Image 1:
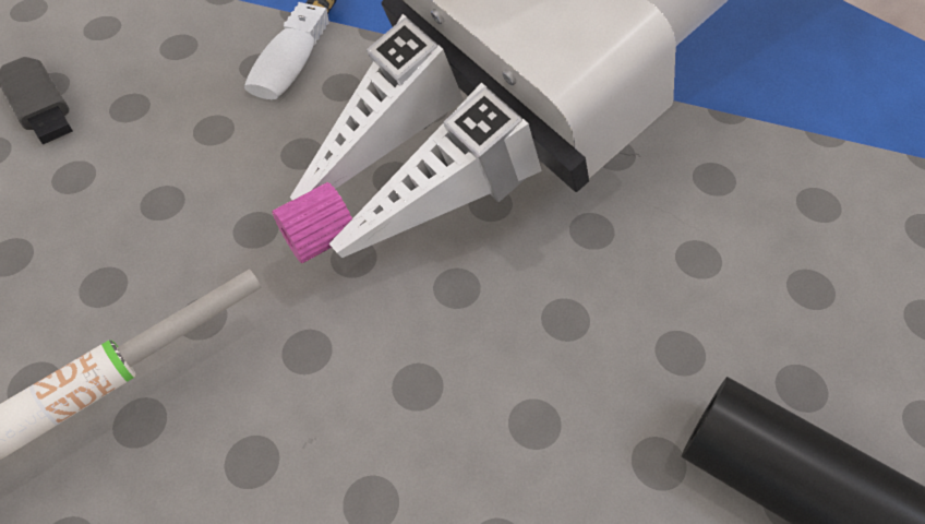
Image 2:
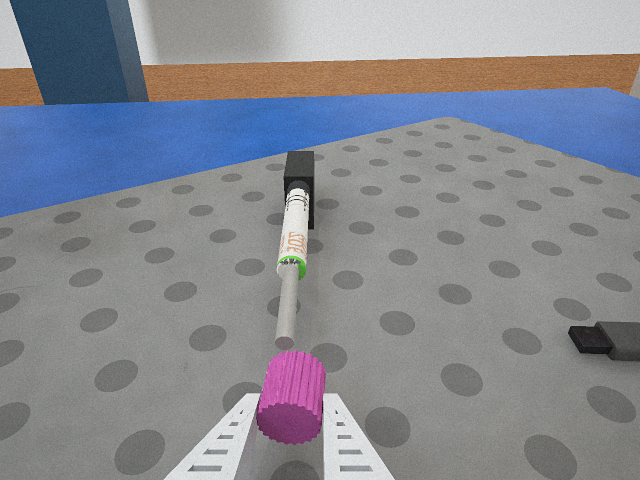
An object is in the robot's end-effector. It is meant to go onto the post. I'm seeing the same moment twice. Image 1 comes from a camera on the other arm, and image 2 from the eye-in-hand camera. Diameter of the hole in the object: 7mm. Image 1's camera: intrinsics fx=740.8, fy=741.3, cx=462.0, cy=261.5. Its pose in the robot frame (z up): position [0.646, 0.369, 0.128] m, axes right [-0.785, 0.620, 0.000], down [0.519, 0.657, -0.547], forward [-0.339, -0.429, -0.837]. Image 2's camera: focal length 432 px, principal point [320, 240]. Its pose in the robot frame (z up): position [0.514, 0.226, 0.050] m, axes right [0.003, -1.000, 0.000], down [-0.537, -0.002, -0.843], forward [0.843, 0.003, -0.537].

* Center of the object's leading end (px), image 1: [287, 237]
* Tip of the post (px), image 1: [255, 278]
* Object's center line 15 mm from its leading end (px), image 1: [330, 214]
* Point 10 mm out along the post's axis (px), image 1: [284, 261]
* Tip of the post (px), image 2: [284, 343]
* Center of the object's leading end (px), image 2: [296, 371]
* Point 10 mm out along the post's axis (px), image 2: [282, 365]
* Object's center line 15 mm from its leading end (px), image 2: [290, 411]
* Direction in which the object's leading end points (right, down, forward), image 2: [0.08, -0.51, 0.86]
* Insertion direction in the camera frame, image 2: [0.00, -0.54, 0.84]
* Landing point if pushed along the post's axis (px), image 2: [298, 337]
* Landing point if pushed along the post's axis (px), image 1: [244, 262]
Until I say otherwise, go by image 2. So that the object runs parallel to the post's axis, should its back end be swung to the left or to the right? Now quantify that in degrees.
Right, 5°
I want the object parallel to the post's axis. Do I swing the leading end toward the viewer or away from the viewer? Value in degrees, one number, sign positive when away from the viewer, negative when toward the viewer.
-1
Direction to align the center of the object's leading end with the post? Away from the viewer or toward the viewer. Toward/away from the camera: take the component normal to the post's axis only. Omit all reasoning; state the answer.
Away
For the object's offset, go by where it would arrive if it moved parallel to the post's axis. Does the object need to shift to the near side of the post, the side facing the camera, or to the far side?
far
